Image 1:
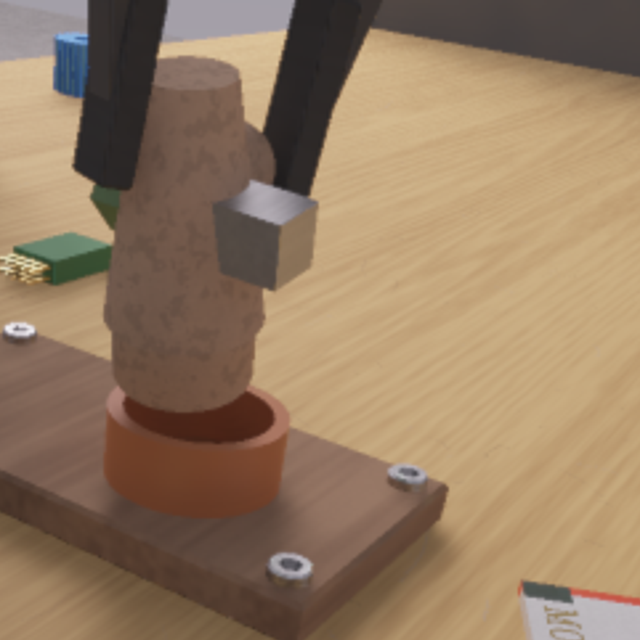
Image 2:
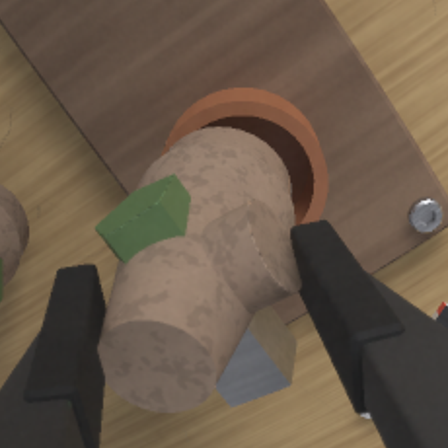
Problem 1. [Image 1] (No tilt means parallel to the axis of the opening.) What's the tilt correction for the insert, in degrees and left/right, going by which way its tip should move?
4° left
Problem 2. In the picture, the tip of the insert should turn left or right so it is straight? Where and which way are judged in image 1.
left
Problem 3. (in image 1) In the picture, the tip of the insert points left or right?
right
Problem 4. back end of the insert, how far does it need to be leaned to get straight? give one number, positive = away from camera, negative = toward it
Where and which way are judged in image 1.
+9°
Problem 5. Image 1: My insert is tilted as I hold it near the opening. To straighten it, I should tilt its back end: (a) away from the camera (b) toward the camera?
a
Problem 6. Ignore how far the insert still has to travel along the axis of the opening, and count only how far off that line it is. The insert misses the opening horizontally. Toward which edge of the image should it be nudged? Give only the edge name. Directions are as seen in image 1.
right
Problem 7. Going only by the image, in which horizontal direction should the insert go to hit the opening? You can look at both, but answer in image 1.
Rightward
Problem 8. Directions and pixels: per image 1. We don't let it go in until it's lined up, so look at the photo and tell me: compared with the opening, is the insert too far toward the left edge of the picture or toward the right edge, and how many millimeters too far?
Toward the left edge, 3.1 mm
